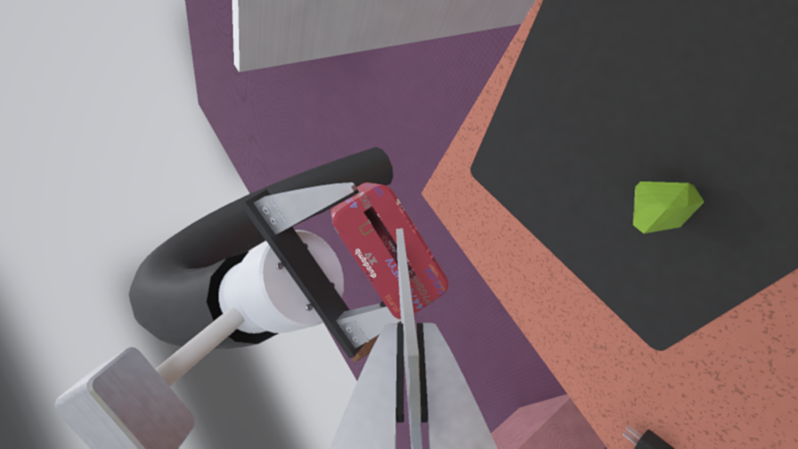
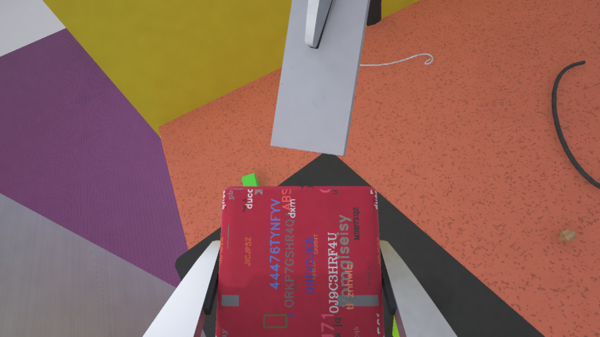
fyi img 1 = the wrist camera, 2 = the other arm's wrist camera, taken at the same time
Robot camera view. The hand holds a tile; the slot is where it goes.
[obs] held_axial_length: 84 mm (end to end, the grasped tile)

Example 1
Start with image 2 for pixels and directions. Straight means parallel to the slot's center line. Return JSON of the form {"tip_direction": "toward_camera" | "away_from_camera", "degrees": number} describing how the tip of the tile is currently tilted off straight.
{"tip_direction": "away_from_camera", "degrees": 14.6}
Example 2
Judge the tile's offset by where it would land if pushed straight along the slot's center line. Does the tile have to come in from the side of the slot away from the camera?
No
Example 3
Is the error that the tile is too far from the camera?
No
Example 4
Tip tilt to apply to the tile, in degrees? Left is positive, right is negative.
-8.6°
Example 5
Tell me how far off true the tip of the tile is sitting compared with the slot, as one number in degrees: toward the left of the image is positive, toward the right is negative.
8.6°
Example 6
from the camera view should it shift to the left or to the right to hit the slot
to the left
